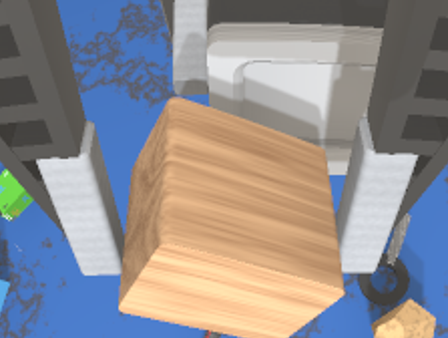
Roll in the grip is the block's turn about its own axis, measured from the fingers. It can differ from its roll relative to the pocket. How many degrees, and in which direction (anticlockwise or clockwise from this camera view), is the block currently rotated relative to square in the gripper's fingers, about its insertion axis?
26°, clockwise
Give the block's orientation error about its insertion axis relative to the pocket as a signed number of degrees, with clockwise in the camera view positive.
26°
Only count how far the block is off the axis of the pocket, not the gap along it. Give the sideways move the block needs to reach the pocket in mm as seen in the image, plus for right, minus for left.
+19.7 mm
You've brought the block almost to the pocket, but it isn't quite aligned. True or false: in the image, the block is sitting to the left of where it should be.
True
